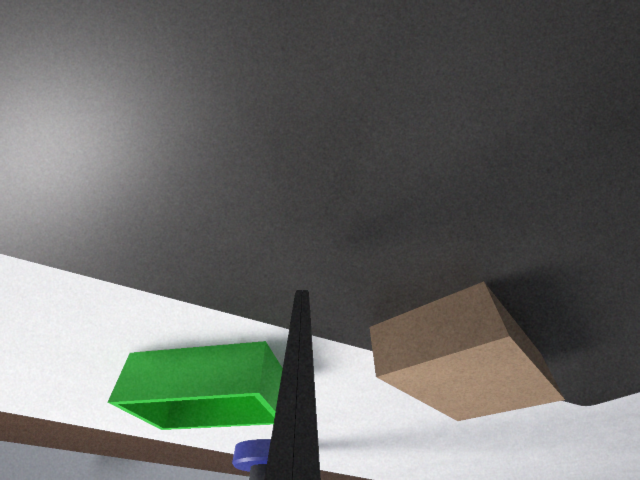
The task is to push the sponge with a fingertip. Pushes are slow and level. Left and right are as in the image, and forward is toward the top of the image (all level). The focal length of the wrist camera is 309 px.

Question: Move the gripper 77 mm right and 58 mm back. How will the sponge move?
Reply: It slides along with almost no turn.

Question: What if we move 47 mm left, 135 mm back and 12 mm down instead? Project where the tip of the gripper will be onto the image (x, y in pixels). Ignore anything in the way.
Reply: [246, 386]

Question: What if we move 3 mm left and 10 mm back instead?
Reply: [295, 305]

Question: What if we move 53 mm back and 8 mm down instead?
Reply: [307, 337]

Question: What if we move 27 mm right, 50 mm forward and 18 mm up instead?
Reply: [401, 233]
